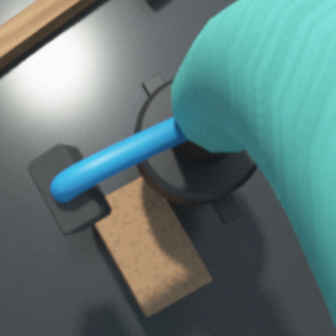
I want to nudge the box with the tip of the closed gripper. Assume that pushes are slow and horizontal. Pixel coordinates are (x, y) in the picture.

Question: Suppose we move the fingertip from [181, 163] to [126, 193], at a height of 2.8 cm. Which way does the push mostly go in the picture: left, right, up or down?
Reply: left

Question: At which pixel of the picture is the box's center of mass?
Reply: [146, 245]

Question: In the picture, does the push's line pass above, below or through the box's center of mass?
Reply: Above it

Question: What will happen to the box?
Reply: It slides, and turns counterclockwise by about 25° (seen from above).
